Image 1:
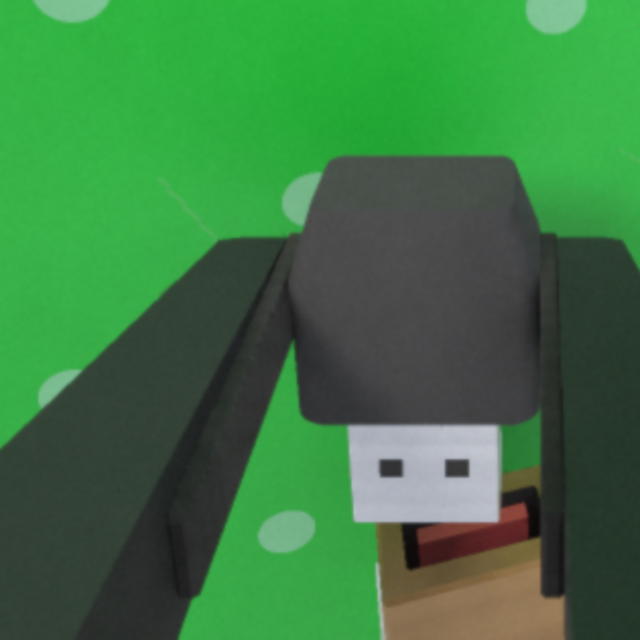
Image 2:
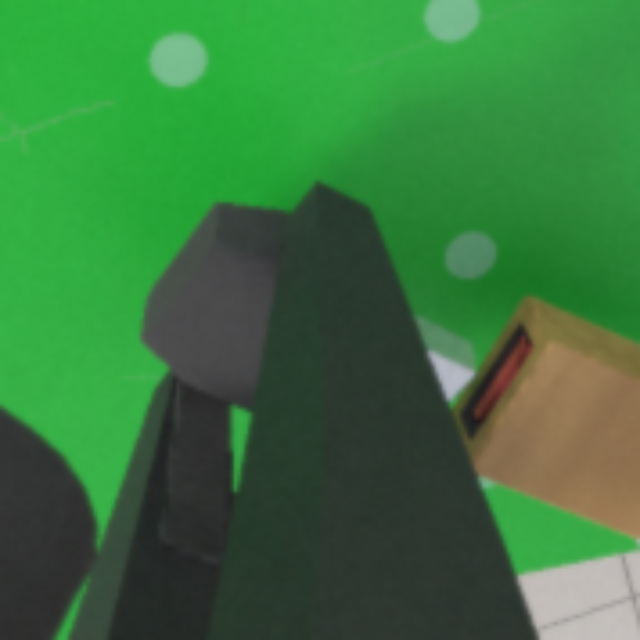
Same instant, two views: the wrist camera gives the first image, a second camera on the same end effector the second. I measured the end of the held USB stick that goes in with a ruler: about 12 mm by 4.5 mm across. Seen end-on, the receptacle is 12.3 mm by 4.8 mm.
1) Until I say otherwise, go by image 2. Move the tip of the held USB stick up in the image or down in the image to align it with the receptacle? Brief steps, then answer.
Tip at [441, 395], receptacle at [495, 381]
Gap along the axis ≈ 4.4 mm
Pushed straight in, it lands at [477, 409]
Its miss has a component of 33.5 px down in the image
Scale that way ≈ 10.08 px/mm
Offset = 33.5 / 10.08 = 3.3 mm
Answer: Up
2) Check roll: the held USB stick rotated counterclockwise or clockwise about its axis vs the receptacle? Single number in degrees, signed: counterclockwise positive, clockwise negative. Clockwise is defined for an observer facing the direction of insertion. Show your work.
Across its tip, its midline runs from [408, 431] to [475, 358]
Matched to the receptacle, that would run from [410, 440] to [473, 348]
So it's rolled about 14° clockwise
Answer: -14
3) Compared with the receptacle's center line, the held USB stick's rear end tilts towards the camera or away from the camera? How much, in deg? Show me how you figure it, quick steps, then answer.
Tip at [441, 395]
30 mm back along its center line: [181, 272]
If it were straight, that would be at [179, 287]
The difference has a component of 3.8 px away from the camera
At about 3.21 px/mm, that's 3.8 / 3.21 = 1.2 mm
Its rear end leans asin(1.2 / 30) = 2° that way, so its tip points towards the camera
Answer: 2° away
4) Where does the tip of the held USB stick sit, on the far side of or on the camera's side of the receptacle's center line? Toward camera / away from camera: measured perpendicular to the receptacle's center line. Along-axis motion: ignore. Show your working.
Image 2: tip at [441, 395], receptacle at [495, 381]
Image 1: tip at [429, 499], receptacle at [474, 526]
Let g be the gap along the axis, d the offset away from image 2's camera, and s the offset downward in image 2
s ≈ 3.3 mm
In image 2 it looks 4.5 mm out along the axis: 0.87 g + 0.49 d - 0.01 s = 4.5
In image 1 it looks -3.6 mm across the axis (right is positive): -0.55 d - 0.84 s = -3.6
Solving: g = 4.4 mm, d = 1.5 mm
Answer: Far side
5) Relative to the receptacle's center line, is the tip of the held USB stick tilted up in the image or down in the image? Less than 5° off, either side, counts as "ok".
ok
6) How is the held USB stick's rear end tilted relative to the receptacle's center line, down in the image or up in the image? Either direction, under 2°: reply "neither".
Up
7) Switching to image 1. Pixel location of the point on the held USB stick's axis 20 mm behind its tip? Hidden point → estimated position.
[421, 297]
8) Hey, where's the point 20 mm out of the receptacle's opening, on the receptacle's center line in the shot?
[466, 343]
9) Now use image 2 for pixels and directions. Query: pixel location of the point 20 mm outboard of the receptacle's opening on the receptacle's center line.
[327, 310]
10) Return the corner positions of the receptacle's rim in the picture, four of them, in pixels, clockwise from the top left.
[520, 320], [534, 346], [470, 443], [458, 414]
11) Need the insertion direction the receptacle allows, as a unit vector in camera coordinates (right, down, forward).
[0.86, 0.41, 0.30]
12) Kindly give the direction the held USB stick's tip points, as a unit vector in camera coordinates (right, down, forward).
[0.85, 0.45, 0.26]
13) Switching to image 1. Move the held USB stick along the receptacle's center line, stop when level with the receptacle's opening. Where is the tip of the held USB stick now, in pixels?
[432, 536]
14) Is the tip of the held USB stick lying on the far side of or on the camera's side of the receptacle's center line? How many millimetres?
0.4 mm to the camera's side
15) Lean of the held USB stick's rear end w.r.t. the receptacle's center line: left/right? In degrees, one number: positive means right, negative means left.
1
